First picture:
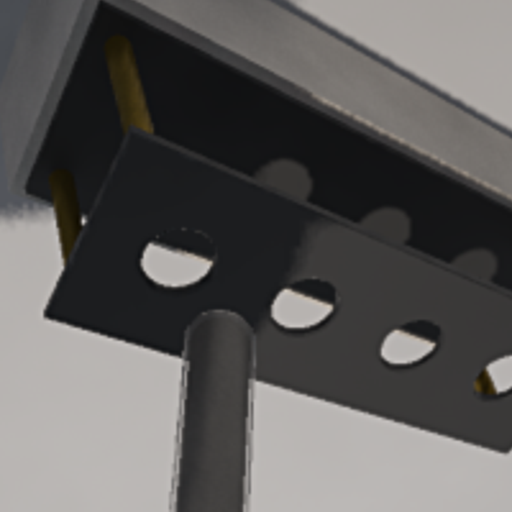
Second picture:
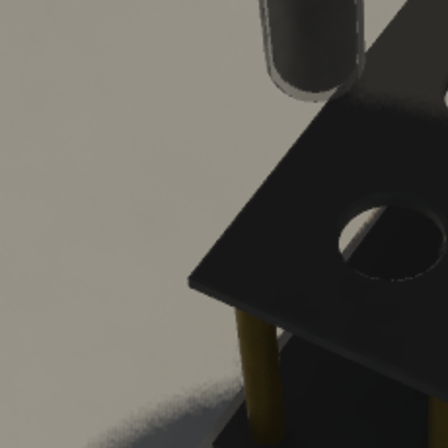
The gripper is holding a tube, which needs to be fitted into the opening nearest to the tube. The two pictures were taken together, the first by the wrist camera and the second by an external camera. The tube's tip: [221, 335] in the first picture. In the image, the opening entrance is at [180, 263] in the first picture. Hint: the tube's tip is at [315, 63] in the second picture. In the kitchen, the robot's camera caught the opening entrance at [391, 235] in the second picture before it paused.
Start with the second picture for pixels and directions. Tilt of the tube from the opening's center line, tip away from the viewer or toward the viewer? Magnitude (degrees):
14 degrees away

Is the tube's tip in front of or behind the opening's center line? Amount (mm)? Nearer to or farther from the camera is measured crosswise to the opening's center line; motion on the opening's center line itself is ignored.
2.4 mm behind

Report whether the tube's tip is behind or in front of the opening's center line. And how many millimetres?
2.4 mm behind
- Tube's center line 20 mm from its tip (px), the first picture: [214, 433]
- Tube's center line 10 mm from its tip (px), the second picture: [312, 14]
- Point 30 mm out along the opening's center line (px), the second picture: [389, 61]
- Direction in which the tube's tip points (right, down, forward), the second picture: [-0.04, 0.34, 0.94]
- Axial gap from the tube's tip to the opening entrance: 27.6 mm
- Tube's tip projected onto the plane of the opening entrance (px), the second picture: [324, 222]
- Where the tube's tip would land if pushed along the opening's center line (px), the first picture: [190, 221]
